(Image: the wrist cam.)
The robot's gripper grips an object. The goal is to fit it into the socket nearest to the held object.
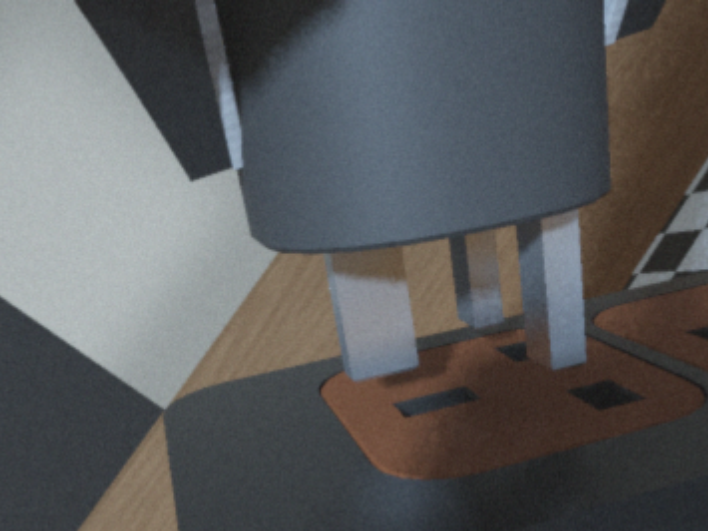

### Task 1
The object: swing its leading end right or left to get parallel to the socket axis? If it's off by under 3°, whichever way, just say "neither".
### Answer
neither
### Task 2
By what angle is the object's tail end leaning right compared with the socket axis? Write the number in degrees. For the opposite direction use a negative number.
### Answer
0
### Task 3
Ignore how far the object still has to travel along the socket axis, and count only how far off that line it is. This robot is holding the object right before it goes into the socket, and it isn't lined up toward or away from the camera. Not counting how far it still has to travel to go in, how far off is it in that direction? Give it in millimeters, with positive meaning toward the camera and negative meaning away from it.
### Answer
+3.8 mm
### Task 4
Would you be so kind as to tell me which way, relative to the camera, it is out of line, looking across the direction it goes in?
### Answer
Toward the camera
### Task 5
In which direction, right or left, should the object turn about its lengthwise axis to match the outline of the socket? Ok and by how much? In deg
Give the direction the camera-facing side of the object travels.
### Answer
0°
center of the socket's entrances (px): (492, 387)
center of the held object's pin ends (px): (441, 358)
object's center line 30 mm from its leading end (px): (406, 83)
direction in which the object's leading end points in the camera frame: [0.15, 0.90, 0.41]
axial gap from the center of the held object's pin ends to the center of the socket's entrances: 5.7 mm
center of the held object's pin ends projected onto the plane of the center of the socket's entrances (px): (447, 403)
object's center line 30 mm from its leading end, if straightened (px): (406, 83)
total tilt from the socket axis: 0°
